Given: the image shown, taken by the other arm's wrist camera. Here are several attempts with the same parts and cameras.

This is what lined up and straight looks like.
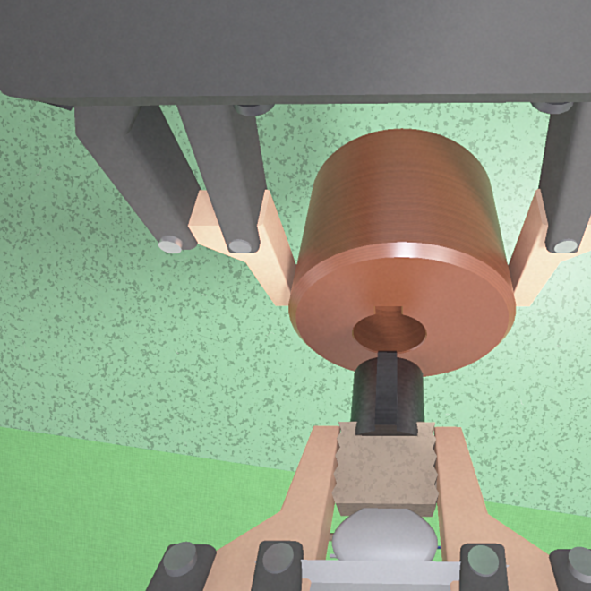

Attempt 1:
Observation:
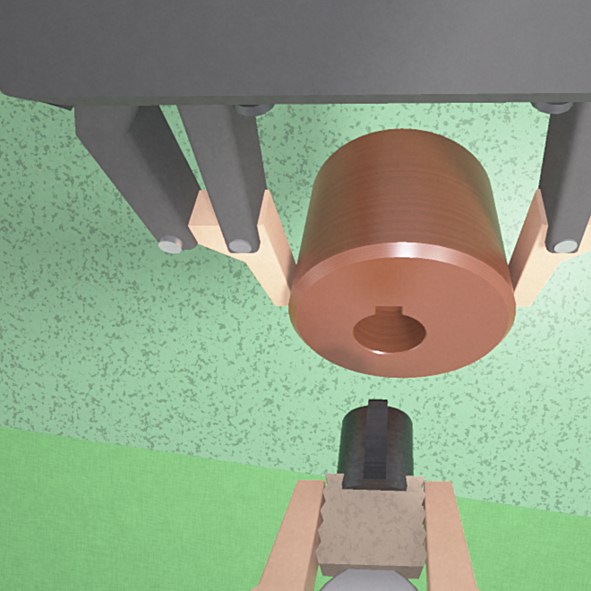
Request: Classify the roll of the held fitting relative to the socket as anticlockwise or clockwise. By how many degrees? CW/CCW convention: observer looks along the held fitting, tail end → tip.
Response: 2.8° clockwise
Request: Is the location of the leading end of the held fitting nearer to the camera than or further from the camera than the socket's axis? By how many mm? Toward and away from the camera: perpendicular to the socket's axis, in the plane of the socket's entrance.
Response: 5.3 mm further
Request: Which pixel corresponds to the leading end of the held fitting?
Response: (377, 421)
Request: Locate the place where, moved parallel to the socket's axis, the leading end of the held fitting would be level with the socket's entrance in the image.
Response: (380, 345)
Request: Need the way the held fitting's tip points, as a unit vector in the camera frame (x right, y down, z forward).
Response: [0.02, -0.70, 0.71]

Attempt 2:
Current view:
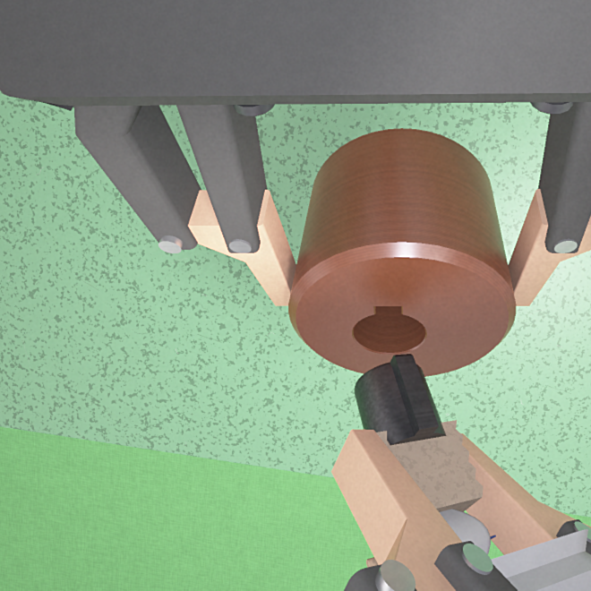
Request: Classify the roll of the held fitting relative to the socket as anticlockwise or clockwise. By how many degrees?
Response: 19.6° clockwise
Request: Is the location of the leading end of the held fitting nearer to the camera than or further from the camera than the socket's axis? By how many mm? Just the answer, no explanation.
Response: 2.0 mm nearer
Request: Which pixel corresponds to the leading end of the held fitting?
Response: (387, 379)
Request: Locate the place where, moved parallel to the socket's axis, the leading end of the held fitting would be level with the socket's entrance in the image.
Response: (388, 330)
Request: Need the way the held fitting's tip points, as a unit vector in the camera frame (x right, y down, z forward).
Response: [-0.28, -0.73, 0.63]

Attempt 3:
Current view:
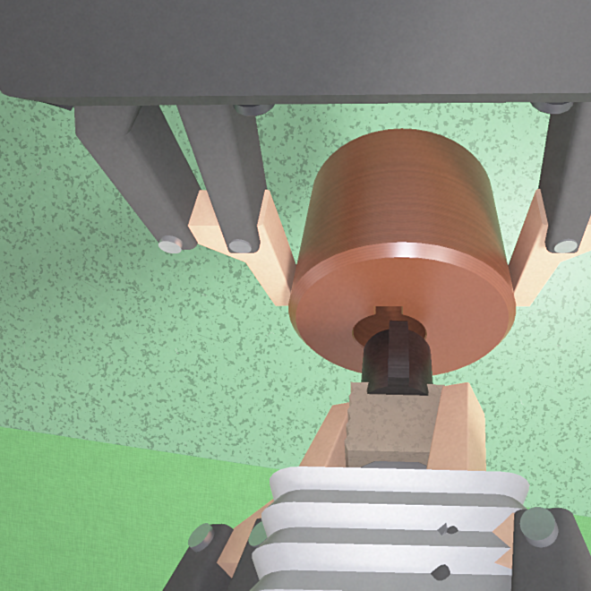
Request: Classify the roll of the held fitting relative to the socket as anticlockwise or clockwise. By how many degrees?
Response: 2.4° clockwise
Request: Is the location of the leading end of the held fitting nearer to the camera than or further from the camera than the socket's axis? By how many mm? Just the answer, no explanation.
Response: 0.6 mm nearer
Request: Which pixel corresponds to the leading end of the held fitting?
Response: (397, 351)
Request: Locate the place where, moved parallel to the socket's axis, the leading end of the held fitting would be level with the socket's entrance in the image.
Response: (397, 333)
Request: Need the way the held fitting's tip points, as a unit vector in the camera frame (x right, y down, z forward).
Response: [0.01, -0.60, 0.80]

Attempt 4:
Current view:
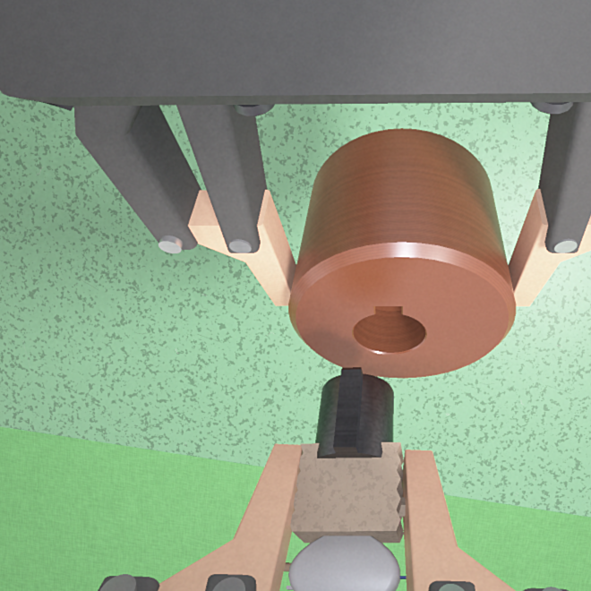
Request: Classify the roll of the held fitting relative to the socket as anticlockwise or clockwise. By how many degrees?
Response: 3.6° anticlockwise
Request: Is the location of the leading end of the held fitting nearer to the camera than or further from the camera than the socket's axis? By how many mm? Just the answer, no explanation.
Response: 0.8 mm nearer
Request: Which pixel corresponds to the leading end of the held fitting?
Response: (358, 390)
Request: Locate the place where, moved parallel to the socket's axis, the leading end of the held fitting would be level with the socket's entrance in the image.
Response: (362, 332)
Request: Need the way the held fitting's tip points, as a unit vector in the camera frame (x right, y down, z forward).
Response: [0.01, -0.74, 0.67]

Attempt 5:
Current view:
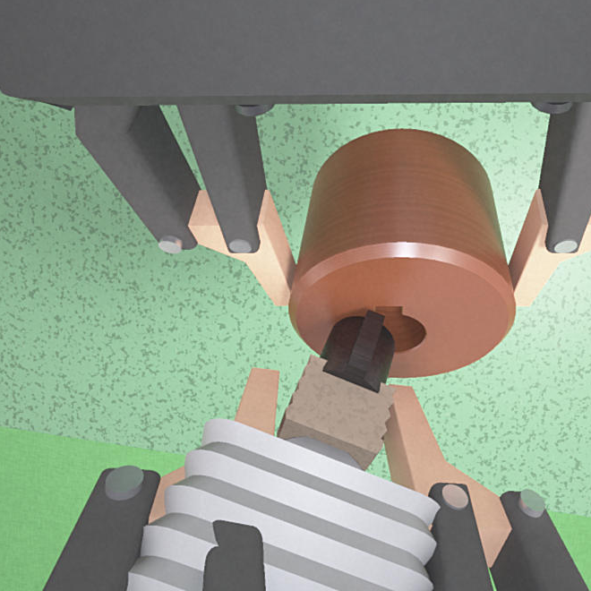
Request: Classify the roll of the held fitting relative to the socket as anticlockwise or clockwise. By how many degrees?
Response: 19.5° clockwise
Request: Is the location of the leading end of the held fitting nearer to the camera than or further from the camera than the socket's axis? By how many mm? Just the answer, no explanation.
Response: 1.4 mm nearer
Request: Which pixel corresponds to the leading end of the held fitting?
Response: (363, 339)
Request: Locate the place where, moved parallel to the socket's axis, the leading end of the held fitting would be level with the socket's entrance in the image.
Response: (364, 331)
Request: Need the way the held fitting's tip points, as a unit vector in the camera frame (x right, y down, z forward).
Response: [0.21, -0.60, 0.77]

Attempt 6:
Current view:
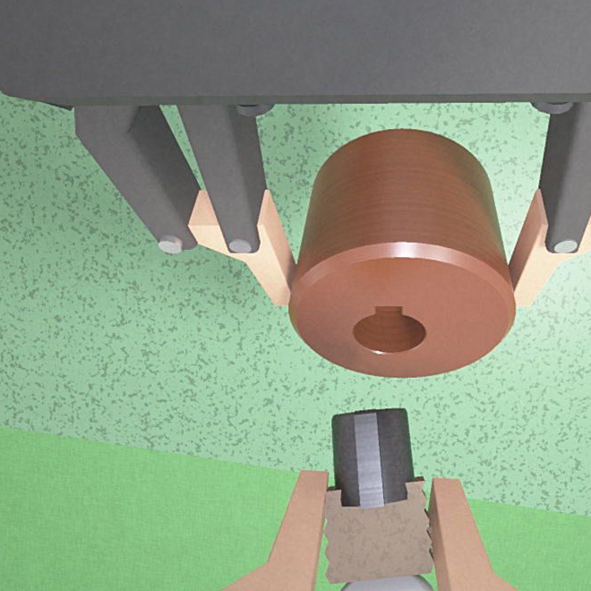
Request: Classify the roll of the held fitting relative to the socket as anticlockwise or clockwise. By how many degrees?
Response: 1.9° anticlockwise
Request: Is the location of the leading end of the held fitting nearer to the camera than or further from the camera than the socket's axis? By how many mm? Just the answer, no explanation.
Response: 3.3 mm nearer
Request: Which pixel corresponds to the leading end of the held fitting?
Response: (369, 412)
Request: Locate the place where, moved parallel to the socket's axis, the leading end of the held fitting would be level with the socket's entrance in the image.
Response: (373, 327)
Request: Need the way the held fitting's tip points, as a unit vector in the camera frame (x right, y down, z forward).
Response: [-0.10, -0.93, 0.35]

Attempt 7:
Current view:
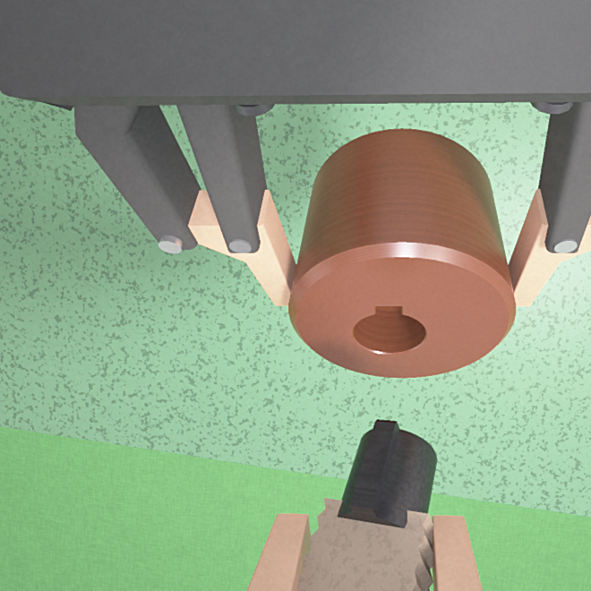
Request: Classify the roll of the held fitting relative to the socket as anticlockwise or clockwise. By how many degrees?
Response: 14.4° anticlockwise
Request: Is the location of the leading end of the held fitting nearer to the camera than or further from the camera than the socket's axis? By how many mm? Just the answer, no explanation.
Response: 1.6 mm nearer
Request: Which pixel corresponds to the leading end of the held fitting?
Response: (399, 448)
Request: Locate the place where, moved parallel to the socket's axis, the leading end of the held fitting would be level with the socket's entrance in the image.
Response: (399, 331)
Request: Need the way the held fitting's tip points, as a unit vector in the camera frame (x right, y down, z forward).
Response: [0.24, -0.63, 0.74]
